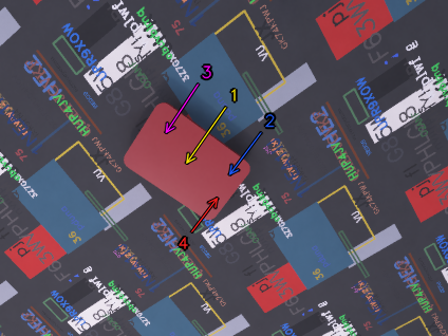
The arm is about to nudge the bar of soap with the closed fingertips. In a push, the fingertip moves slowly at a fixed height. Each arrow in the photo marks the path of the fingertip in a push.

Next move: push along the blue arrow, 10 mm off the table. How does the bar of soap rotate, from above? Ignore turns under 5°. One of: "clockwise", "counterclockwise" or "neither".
clockwise
